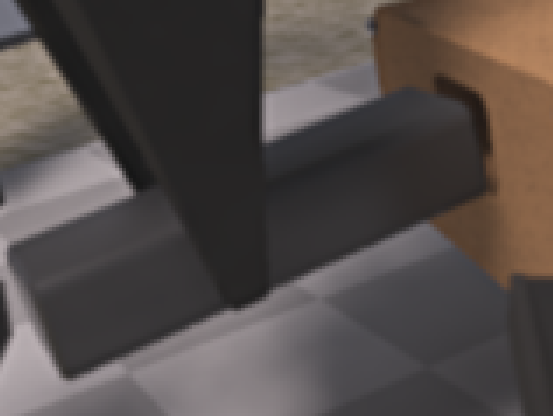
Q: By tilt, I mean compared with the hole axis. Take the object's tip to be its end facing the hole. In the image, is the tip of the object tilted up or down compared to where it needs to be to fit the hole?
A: up

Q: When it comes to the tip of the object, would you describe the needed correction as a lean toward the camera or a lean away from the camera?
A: Toward

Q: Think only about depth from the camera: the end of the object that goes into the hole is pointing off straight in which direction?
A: Away from the camera

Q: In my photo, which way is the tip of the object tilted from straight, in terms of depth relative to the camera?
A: Away from the camera
